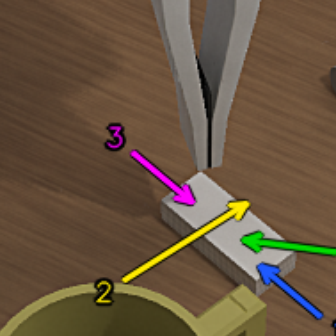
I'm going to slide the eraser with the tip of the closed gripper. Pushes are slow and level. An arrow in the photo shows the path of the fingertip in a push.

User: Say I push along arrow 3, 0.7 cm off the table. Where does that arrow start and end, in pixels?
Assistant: From [133, 153] to [191, 201]

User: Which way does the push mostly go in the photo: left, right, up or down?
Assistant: right

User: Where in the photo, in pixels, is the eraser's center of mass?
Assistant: [227, 233]

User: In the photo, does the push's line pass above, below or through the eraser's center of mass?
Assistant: Through it

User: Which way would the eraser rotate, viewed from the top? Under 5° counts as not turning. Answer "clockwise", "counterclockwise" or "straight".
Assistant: straight
